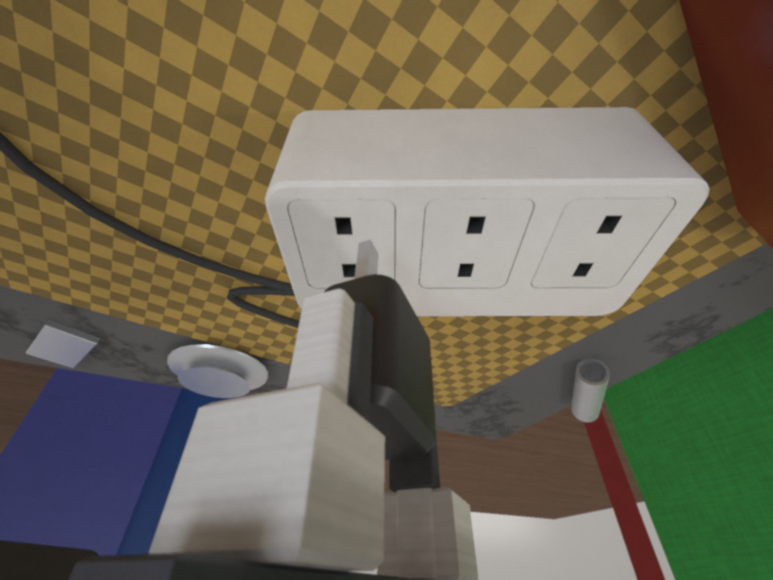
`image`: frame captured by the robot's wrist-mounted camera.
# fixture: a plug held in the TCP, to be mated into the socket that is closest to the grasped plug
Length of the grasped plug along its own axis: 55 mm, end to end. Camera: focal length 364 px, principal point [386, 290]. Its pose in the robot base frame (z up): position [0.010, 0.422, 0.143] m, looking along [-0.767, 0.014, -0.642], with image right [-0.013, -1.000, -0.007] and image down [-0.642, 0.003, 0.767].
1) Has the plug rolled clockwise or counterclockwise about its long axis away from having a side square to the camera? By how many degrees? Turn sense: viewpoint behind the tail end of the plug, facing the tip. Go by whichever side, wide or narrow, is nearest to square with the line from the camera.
Counterclockwise, 25 deg

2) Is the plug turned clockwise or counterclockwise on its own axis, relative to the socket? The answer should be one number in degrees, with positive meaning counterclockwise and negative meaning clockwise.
22

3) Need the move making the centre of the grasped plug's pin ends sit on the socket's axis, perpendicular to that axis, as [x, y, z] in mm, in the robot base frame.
[-1.5, 12.9, 0.0]

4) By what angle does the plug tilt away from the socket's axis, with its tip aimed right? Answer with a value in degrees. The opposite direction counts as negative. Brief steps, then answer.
Tip at [382, 270]
50 mm back along its center line: [375, 416]
If it were straight, that would be at [379, 419]
The difference has a component of 4.4 px left
At about 4.09 px/mm, that's 4.4 / 4.09 = 1.1 mm
Its tail end leans asin(1.1 / 50) = 1° that way, so its tip points right
So: 1

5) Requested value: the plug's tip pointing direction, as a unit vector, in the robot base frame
[-0.04, -0.02, -1.00]

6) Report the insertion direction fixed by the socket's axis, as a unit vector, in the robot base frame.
[0.00, 0.00, -1.00]

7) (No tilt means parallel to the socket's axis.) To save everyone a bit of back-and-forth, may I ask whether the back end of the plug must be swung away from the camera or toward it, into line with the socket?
Away

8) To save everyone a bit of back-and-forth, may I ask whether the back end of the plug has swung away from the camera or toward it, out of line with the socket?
Toward

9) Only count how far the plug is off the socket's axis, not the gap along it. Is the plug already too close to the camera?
Yes

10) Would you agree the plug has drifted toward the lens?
Yes

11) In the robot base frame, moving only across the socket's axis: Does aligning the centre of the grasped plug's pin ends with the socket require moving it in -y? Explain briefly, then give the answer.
Move right ≈ -12.7 mm, along [-0.11, -0.99, 0.00]
Move away from the camera ≈ 2.8 mm, along [-0.99, 0.11, 0.00]
y: -12.7 × -0.99 + 2.8 × 0.11 = 12.9 mm
So: No

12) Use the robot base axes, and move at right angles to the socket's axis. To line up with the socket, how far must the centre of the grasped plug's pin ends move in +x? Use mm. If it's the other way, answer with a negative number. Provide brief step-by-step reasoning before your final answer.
Move right ≈ -12.7 mm, along [-0.11, -0.99, 0.00]
Move away from the camera ≈ 2.8 mm, along [-0.99, 0.11, 0.00]
x: -12.7 × -0.11 + 2.8 × -0.99 = -1.4 mm
So: -1.4

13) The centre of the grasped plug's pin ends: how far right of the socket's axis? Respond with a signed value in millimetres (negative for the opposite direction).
12.7
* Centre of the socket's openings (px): [346, 249]
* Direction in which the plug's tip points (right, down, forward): [0.02, -0.74, 0.67]
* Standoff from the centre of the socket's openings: 11.5 mm
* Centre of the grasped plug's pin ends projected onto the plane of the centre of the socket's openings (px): [382, 246]
